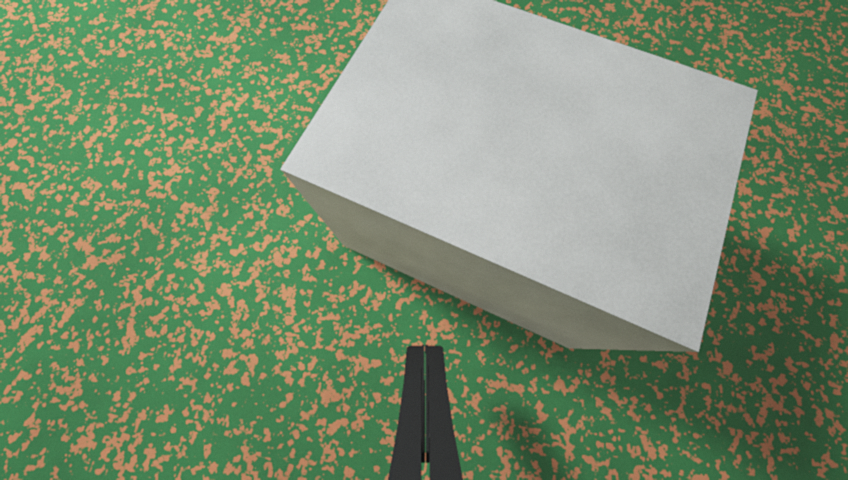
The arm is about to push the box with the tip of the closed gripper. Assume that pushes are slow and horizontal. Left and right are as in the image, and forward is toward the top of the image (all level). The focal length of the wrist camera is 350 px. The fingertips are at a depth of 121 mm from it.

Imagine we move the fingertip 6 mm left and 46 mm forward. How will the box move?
It slides, and turns clockwise by about 15° (seen from above).
